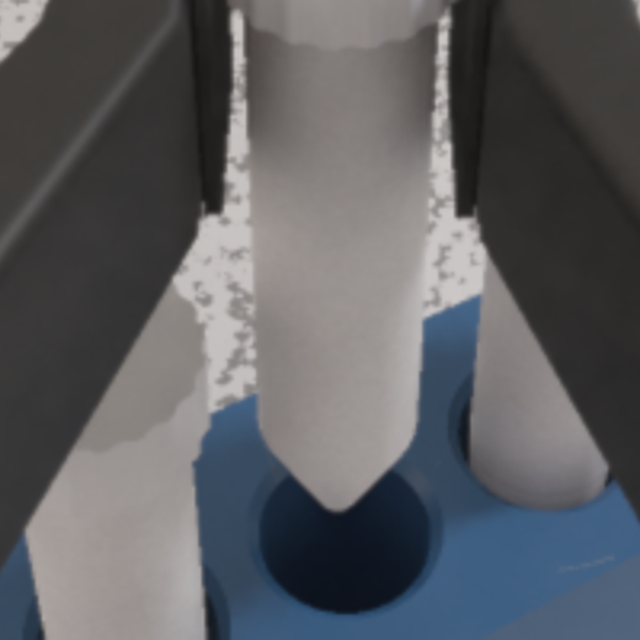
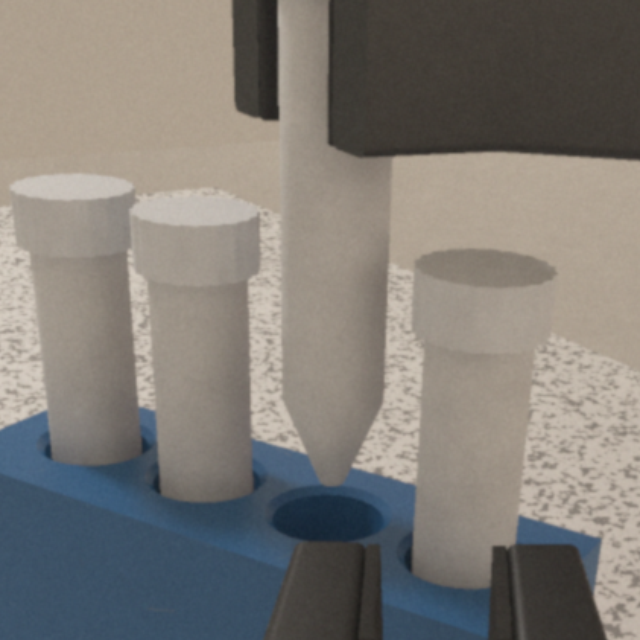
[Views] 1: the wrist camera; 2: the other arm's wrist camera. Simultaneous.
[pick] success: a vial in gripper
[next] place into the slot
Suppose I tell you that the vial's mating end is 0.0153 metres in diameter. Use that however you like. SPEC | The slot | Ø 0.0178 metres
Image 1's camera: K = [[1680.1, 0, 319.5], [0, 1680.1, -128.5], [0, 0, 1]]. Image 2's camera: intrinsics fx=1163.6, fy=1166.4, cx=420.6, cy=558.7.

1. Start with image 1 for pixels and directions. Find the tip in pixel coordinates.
[336, 493]
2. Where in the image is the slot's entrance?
[344, 525]
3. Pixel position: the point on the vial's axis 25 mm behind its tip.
[338, 335]
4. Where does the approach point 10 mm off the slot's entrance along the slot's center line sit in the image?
[345, 468]
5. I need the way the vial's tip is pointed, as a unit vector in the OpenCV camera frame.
[0.00, 0.80, 0.60]
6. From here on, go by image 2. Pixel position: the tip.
[331, 481]
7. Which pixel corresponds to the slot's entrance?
[328, 512]
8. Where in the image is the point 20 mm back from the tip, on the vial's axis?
[333, 358]
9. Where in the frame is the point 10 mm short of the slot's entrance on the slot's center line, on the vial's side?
[329, 454]
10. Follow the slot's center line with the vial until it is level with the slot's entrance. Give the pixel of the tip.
[331, 514]
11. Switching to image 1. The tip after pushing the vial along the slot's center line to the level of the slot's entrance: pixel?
[336, 526]
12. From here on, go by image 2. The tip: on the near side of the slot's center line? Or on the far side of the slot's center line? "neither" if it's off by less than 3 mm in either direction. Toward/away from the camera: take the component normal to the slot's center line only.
neither
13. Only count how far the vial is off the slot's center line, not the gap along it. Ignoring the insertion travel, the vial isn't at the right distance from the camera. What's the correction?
Move it farther from the camera.
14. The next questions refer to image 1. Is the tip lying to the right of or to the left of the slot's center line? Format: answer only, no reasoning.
left
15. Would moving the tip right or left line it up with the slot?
right
